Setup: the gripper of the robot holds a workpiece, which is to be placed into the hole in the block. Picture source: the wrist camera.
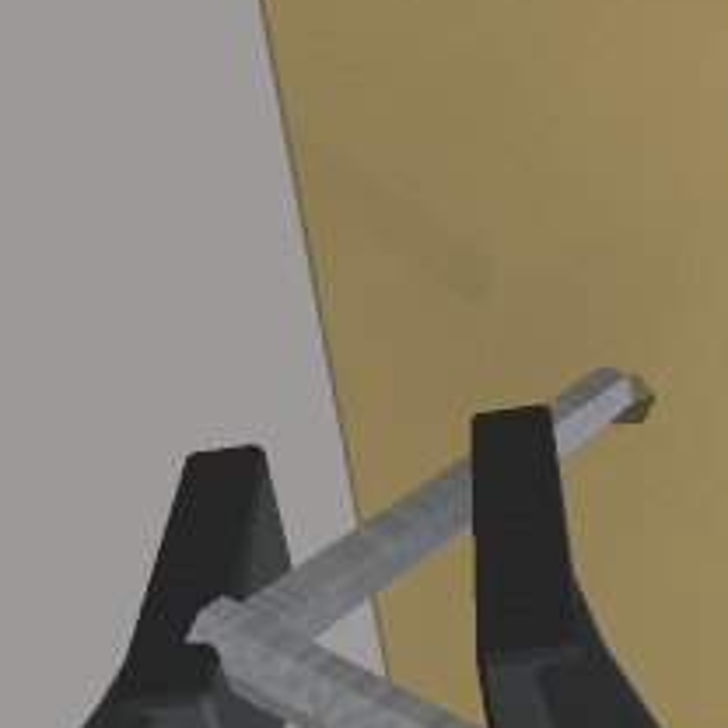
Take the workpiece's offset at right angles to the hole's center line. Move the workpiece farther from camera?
Yes
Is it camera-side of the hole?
Yes.
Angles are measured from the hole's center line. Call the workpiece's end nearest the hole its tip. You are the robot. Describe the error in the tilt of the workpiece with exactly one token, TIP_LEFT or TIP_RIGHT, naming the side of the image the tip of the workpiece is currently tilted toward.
TIP_RIGHT
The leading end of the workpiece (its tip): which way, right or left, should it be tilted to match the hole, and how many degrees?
Left, 17°
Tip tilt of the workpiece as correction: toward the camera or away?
As correction, the tip should be tilted 2° toward the camera.
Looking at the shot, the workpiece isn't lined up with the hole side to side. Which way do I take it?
Right
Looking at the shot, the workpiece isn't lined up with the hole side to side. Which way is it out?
Left
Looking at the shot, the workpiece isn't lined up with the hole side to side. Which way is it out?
Left
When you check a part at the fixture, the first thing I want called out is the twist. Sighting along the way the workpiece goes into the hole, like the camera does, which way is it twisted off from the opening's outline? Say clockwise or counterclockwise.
clockwise
